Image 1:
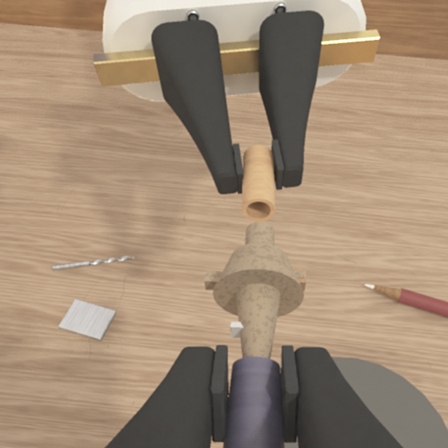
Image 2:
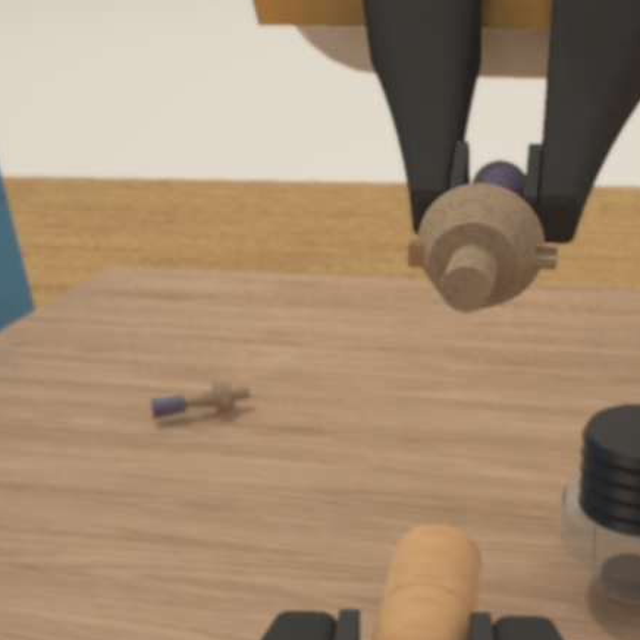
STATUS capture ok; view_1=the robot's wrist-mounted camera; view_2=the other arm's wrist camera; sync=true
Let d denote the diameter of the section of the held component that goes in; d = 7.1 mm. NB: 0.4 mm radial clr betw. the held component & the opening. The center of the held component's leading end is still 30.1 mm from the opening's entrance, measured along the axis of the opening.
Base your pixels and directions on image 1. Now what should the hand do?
Move the held component 23 mm away from the camera. Then slide it straight in.
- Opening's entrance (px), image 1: (258, 210)
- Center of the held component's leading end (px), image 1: (260, 230)
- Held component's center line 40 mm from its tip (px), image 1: (255, 387)
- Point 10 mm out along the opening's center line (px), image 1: (258, 233)
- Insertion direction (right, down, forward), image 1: [0.01, -0.76, 0.65]
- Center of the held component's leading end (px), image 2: (465, 289)
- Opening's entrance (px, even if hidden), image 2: (437, 560)
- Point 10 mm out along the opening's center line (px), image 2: (447, 510)
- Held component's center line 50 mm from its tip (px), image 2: (498, 195)
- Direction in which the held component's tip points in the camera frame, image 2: [-0.17, 0.47, -0.87]
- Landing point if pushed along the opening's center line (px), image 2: (438, 396)
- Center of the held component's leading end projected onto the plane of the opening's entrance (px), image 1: (259, 153)

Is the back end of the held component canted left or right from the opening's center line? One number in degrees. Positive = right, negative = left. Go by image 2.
+2

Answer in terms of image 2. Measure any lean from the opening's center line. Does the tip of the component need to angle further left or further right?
Further right
